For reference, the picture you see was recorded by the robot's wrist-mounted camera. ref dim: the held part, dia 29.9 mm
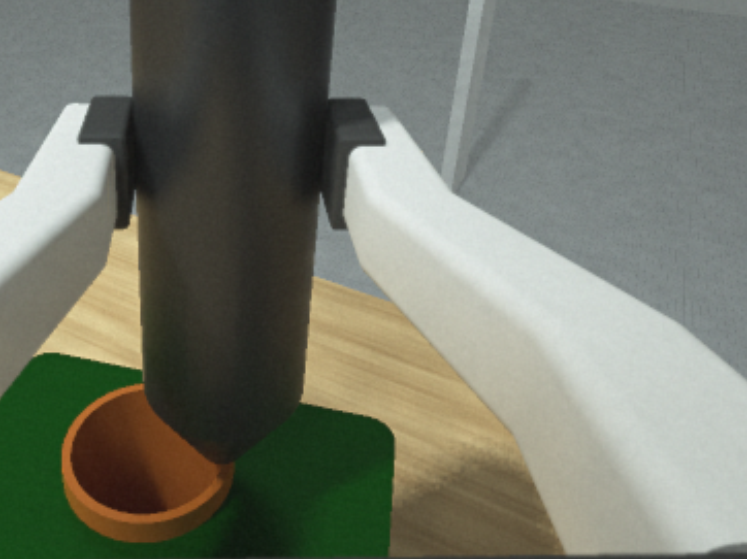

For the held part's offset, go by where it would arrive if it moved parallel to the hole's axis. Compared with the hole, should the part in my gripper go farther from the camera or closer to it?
It should go farther from the camera.

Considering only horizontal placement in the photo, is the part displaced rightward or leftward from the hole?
It's displaced rightward.

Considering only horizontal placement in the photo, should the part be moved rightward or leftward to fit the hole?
It should be moved leftward.

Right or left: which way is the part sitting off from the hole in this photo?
right
